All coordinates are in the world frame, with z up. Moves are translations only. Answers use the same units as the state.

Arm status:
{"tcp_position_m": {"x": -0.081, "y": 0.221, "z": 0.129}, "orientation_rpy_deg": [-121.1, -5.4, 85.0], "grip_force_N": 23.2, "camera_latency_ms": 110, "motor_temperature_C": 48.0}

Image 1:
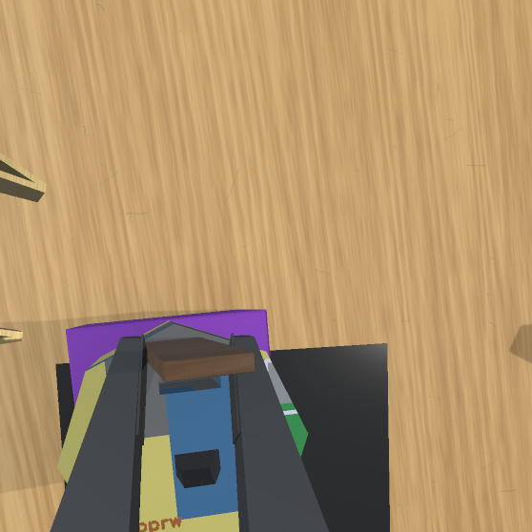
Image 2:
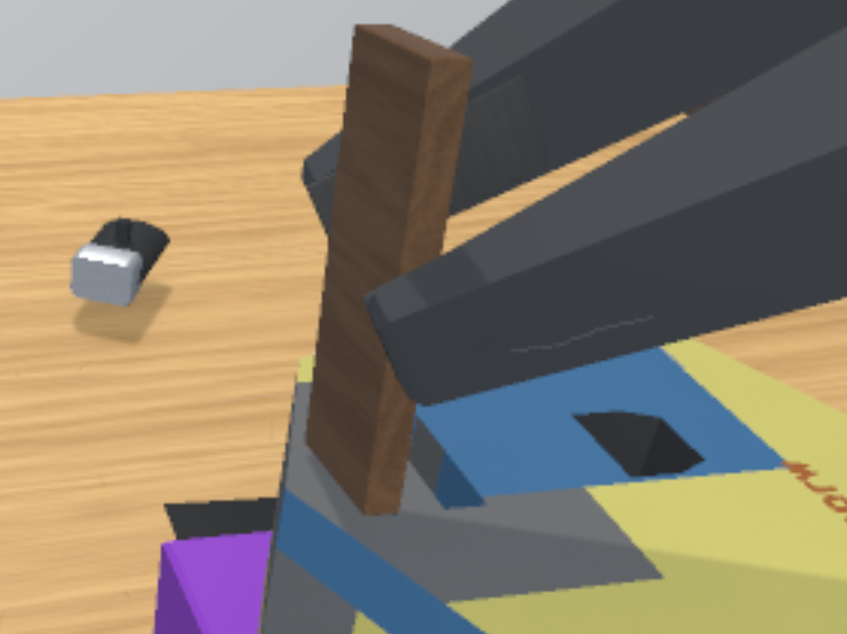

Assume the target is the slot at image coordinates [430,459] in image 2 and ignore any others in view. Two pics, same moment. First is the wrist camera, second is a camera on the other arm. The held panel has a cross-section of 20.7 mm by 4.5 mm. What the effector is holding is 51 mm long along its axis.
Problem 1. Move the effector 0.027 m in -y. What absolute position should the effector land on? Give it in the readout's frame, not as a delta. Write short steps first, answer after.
Now at {"x": -0.081, "y": 0.221, "z": 0.129}
Move by {"x": 0.000, "y": -0.027, "z": 0.000}
x: -0.081 + 0.000 = -0.081
y: 0.221 - 0.027 = 0.194
z: 0.129 + 0.000 = 0.129
So: {"x": -0.081, "y": 0.194, "z": 0.129}

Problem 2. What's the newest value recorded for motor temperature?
48.0 C
